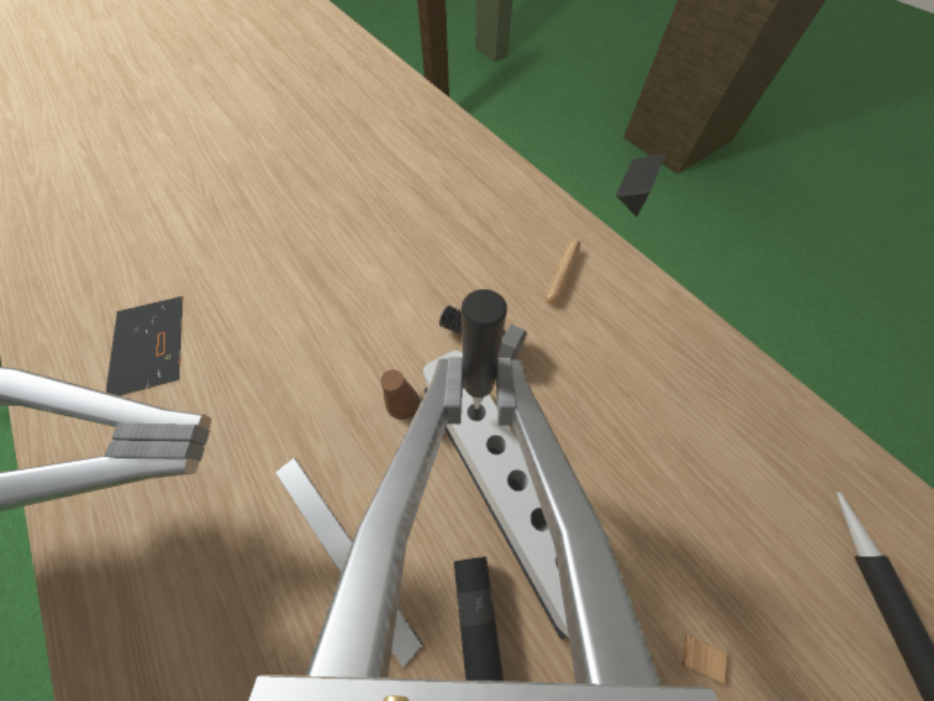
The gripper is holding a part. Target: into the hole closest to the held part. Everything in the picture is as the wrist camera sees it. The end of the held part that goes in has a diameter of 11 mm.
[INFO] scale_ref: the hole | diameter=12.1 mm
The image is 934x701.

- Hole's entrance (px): (476, 412)
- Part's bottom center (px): (476, 407)
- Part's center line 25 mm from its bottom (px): (478, 392)
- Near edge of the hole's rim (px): (475, 421)
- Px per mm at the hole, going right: 1.6
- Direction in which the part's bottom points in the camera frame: [0.00, 0.46, 0.89]
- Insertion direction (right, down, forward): [0.00, 0.46, 0.89]
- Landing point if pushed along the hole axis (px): (476, 412)
